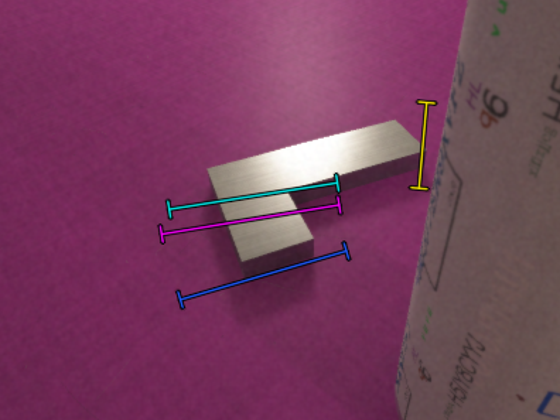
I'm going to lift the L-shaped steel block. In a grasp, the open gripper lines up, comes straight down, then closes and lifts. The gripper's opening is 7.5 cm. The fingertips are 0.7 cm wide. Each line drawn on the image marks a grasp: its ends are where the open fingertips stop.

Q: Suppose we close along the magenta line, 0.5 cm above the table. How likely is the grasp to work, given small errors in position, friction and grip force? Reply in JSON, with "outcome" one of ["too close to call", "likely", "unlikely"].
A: {"outcome": "likely"}
